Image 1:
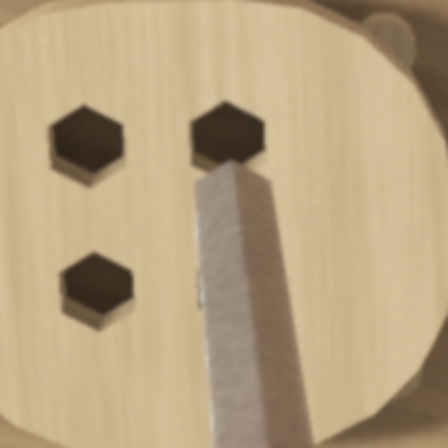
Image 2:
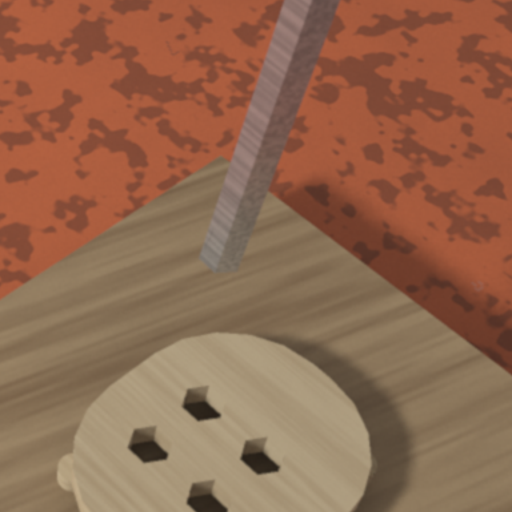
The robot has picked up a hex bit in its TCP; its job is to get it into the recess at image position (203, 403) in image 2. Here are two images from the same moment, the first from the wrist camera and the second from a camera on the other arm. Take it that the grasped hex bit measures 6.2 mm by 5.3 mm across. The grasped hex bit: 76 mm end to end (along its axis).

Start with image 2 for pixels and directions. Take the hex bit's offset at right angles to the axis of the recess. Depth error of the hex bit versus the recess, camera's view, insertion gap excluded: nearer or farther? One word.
farther

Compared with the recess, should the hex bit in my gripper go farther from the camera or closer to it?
It should go closer to the camera.

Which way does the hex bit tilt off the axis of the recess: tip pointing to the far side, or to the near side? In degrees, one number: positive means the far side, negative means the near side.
-1

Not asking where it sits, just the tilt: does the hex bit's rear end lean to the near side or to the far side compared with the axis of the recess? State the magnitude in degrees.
Far side, 1 degree

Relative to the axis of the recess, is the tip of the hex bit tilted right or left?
Left

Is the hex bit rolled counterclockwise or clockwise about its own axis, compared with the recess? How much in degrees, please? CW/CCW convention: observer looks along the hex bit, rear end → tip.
Clockwise, 1 degree
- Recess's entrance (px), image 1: [227, 143]
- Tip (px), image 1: [232, 200]
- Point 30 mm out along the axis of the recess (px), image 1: [214, 257]
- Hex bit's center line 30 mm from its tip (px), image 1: [253, 370]
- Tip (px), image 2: [220, 258]
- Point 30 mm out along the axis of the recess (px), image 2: [234, 276]
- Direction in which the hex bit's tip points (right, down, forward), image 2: [-0.11, 0.56, 0.82]
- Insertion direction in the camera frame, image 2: [-0.02, 0.56, 0.83]
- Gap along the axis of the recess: 29.2 mm
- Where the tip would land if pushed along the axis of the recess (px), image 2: [192, 382]
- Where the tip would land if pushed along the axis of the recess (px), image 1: [243, 96]
